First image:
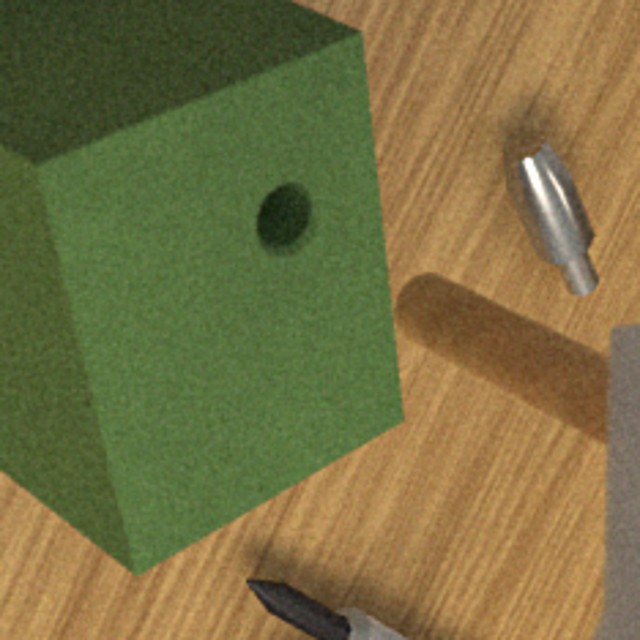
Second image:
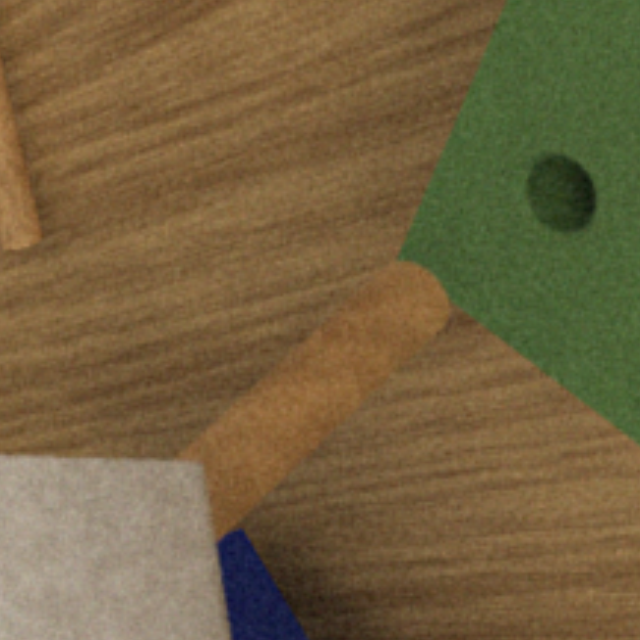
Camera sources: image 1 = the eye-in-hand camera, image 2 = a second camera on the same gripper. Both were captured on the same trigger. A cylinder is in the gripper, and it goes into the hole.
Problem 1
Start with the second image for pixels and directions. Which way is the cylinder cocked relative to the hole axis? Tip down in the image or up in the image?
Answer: Up
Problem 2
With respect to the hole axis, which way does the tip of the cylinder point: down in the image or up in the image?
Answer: Up
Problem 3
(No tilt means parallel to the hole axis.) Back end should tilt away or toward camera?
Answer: toward
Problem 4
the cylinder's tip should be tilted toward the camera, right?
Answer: no
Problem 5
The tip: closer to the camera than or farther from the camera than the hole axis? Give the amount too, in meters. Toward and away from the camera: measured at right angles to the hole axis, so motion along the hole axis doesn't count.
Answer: Closer, 0.0010 m
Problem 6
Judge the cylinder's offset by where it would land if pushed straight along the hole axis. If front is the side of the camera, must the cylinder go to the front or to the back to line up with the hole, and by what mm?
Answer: To the back, 1.0 mm.
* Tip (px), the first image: (424, 307)
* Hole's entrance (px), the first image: (288, 217)
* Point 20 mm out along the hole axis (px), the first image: (426, 293)
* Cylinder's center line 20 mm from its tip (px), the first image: (561, 377)
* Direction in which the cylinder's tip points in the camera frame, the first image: [-0.64, -0.36, 0.68]
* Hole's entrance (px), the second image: (556, 197)
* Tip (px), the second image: (413, 296)
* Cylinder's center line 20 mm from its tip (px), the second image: (257, 442)
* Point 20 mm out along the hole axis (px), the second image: (408, 287)
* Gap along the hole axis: 0.0210 m
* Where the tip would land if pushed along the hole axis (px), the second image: (569, 201)
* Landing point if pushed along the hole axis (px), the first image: (279, 226)
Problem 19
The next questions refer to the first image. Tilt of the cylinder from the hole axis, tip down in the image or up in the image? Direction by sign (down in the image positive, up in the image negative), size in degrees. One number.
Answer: +1
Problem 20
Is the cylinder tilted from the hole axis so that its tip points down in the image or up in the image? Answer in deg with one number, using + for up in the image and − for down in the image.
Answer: -1
